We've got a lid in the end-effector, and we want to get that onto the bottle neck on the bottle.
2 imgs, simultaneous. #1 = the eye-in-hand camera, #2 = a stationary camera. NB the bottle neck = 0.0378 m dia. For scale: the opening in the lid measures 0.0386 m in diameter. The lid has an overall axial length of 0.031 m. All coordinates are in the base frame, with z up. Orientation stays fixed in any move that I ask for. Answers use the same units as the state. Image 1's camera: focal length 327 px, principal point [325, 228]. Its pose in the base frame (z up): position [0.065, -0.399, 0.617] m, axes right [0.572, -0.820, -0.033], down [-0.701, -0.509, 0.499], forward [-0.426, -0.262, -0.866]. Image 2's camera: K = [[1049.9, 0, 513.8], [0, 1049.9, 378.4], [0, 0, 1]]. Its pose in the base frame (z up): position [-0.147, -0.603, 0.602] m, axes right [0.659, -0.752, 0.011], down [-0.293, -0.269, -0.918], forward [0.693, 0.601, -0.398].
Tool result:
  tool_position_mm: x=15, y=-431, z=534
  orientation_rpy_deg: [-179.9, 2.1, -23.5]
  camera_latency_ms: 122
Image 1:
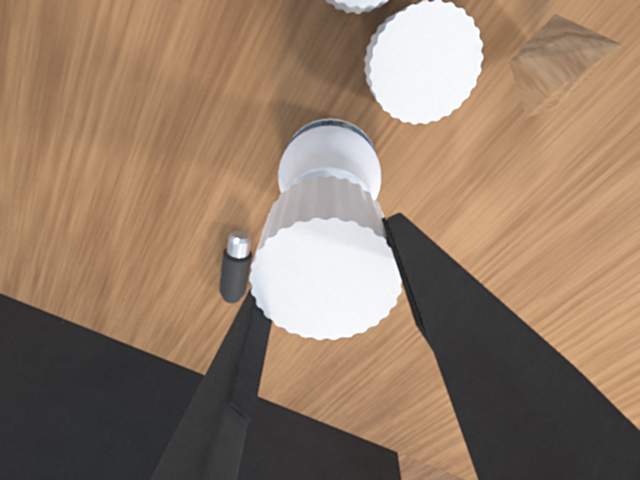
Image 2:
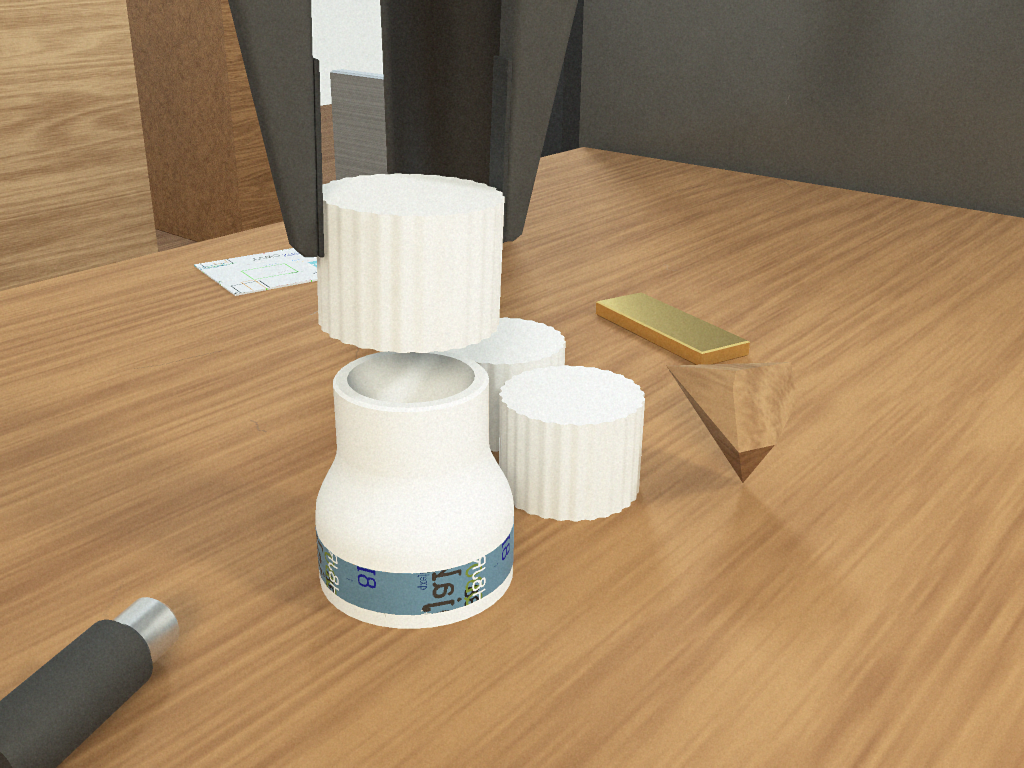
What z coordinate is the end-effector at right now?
534 mm
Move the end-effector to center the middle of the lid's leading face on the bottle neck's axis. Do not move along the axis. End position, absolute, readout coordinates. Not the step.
x=15, y=-431, z=534
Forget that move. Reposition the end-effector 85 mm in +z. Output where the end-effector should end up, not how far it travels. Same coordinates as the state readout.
x=15, y=-431, z=619
